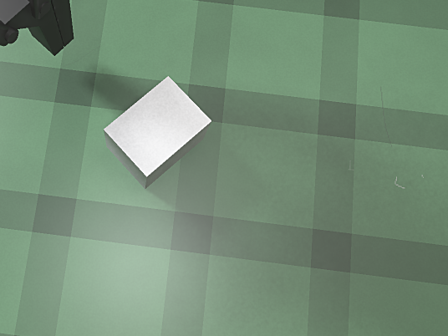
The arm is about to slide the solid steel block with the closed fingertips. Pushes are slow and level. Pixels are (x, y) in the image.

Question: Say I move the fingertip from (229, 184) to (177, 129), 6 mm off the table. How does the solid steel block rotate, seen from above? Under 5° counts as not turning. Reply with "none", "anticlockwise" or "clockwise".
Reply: anticlockwise
